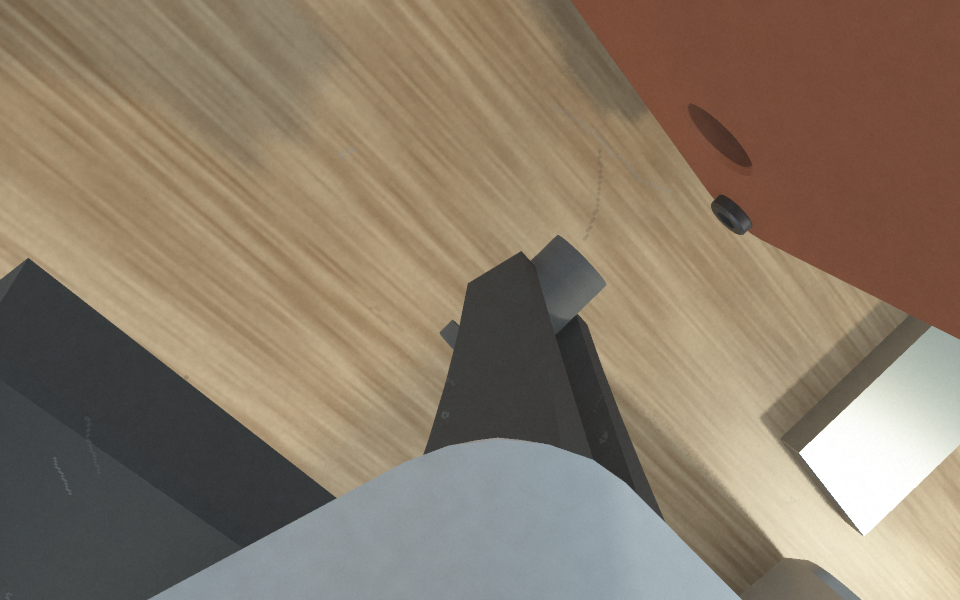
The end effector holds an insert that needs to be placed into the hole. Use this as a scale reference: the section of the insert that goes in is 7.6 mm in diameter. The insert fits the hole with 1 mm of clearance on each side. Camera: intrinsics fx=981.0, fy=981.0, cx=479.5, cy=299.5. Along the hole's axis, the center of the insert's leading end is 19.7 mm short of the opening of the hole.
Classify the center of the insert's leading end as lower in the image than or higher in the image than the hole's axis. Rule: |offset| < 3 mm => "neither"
neither
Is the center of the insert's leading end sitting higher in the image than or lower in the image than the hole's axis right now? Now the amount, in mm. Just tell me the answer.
Higher, 0.7 mm
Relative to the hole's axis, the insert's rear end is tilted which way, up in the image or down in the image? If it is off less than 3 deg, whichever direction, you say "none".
none
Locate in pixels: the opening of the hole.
(715, 139)
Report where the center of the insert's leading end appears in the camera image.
(581, 260)
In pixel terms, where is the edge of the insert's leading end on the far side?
(579, 262)
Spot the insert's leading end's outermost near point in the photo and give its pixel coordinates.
(584, 257)
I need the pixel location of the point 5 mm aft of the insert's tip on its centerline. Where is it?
(548, 292)
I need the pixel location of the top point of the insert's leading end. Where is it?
(557, 235)
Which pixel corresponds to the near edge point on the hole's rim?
(725, 130)
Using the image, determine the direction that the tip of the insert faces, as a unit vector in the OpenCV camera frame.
[0.72, -0.70, 0.01]
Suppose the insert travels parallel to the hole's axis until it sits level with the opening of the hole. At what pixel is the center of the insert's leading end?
(711, 133)
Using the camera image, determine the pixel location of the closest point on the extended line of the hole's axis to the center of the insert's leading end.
(586, 265)
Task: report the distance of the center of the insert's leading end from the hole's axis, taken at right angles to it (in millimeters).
0.9 mm
